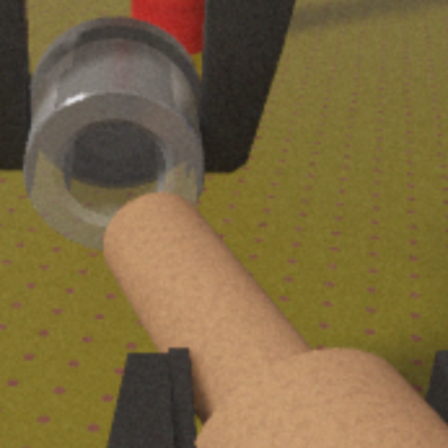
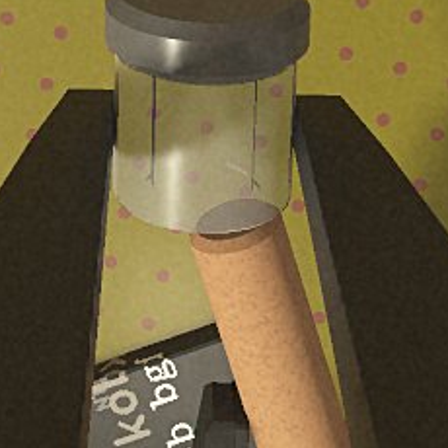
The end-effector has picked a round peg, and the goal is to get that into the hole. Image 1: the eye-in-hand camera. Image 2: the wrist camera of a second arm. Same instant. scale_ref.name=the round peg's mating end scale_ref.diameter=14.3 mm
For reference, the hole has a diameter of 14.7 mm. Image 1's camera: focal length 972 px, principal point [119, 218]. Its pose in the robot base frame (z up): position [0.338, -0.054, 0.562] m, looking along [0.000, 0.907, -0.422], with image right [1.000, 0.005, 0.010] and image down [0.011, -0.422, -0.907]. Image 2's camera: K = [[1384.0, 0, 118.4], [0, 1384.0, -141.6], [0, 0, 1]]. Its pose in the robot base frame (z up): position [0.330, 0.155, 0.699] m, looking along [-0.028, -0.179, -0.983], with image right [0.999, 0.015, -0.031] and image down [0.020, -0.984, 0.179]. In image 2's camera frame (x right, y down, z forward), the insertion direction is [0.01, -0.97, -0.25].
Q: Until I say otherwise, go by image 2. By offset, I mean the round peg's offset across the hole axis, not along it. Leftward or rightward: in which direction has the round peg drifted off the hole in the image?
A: Rightward

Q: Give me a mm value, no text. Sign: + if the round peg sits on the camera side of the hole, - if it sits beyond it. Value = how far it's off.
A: -5.6

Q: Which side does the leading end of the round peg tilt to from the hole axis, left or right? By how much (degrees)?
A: left, 18°
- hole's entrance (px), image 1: [114, 175]
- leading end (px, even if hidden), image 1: [149, 234]
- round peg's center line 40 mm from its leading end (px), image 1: [278, 416]
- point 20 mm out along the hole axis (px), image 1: [112, 246]
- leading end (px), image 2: [232, 218]
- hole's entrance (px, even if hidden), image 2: [201, 189]
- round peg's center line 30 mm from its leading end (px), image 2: [286, 389]
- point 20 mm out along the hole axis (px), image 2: [198, 312]
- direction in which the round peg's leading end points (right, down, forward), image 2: [-0.29, -0.93, -0.22]
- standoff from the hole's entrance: 7.5 mm
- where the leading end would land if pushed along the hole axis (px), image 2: [234, 173]
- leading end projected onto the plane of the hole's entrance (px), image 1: [148, 208]
